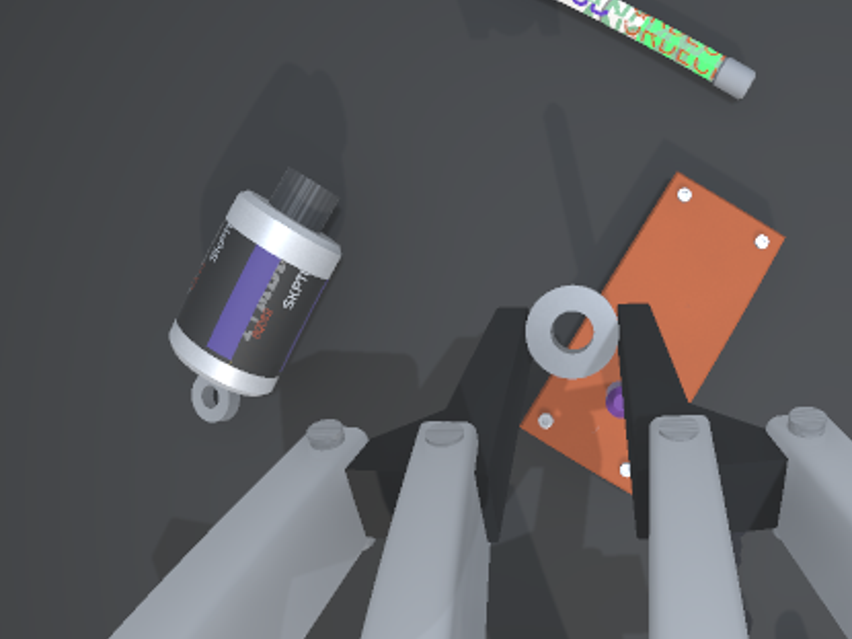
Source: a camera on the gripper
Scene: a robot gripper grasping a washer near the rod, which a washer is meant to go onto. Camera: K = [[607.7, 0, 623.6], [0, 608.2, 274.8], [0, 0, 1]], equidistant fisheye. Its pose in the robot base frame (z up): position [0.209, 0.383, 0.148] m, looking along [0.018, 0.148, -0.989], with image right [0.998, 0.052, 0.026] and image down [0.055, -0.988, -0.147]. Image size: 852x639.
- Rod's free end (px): [622, 402]
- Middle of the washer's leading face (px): [573, 329]
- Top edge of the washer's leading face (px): [573, 285]
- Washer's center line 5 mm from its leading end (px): [572, 331]
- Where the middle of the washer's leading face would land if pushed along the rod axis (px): [577, 332]
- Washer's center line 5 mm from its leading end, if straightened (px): [572, 327]
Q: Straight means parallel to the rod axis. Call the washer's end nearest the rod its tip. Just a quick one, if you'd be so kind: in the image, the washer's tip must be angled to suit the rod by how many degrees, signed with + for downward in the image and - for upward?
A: +8°
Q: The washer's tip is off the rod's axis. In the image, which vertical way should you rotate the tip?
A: Down
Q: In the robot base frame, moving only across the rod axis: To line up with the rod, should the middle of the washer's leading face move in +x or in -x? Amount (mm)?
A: 9.9 mm +x
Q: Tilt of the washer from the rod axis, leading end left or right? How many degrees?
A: 1 deg left
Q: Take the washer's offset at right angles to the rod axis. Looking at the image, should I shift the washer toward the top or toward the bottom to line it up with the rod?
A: Shift it toward the bottom of the image.
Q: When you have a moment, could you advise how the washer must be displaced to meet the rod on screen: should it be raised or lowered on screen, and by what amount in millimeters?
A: Lowered, 14.3 mm
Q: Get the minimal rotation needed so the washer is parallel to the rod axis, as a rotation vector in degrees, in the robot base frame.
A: [-8, -1, 0]
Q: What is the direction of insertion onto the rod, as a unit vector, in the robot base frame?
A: [0.00, 0.00, -1.00]
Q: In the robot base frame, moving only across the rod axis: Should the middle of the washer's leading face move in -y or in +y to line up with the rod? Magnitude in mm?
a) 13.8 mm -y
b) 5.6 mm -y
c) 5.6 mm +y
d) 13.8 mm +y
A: a
